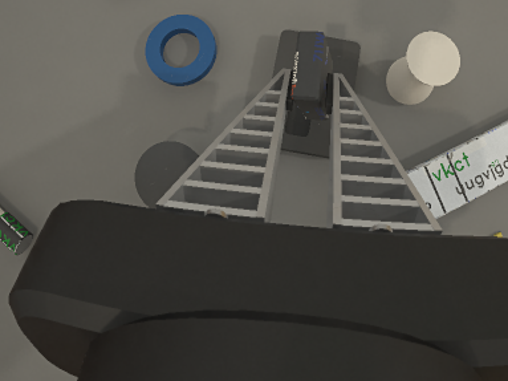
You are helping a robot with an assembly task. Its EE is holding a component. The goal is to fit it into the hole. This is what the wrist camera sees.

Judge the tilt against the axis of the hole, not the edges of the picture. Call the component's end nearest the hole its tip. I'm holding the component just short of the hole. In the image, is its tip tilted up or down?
Down
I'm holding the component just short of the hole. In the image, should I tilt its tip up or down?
Up
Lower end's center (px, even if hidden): [319, 90]
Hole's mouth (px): [300, 108]
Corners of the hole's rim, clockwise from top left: [294, 79], [317, 83], [307, 137], [284, 133]
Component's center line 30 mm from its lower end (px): [307, 64]
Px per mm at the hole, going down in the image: 2.2
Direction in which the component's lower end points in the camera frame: [0.15, 0.25, 0.95]
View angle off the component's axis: 18.0°
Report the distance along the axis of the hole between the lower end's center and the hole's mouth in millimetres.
Unclear from nearly end-on: about 27 to 49 mm. A look from the side would settle it.
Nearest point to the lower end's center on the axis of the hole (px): [303, 91]
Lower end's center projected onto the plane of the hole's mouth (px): [314, 106]
